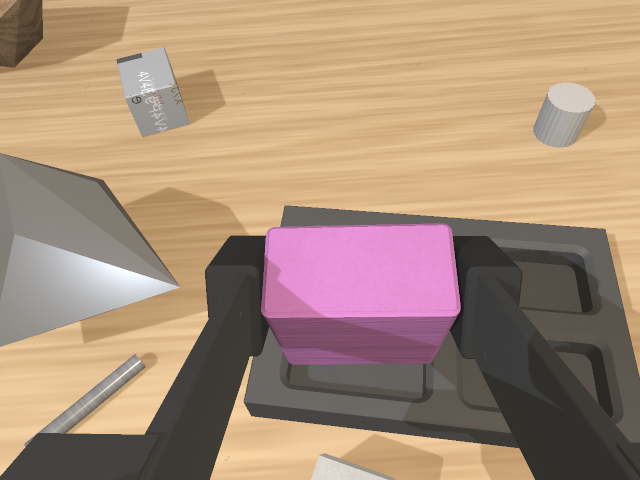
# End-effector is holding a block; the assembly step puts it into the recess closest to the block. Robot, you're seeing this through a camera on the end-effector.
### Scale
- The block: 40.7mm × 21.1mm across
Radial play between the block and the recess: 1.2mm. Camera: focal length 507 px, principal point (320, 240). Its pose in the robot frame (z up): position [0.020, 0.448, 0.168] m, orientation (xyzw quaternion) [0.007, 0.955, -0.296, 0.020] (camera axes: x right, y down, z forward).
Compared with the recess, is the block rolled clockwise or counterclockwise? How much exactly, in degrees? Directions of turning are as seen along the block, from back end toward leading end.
Counterclockwise, 6°
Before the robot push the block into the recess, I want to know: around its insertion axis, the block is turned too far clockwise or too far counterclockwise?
Too far counterclockwise
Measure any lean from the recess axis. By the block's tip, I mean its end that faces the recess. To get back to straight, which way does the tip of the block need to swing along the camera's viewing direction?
Toward the camera
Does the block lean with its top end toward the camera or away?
toward
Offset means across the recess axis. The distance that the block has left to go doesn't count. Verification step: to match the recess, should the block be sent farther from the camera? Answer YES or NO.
NO
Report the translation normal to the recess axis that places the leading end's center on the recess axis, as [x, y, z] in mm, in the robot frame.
[0.1, 0.8, 0.0]
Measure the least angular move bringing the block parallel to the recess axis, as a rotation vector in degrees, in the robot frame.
[8, -2, 0]
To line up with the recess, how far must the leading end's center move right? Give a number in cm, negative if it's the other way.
0.0
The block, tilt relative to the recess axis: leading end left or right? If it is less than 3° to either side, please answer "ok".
ok
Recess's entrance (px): (357, 352)
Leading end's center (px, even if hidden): (358, 328)
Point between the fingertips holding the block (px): (357, 275)
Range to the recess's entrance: 16.4 cm
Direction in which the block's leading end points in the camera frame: [0.07, 0.44, 0.89]
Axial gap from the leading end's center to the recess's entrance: 1.7 cm
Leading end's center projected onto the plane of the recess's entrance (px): (357, 350)
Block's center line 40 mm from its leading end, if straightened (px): (362, 252)
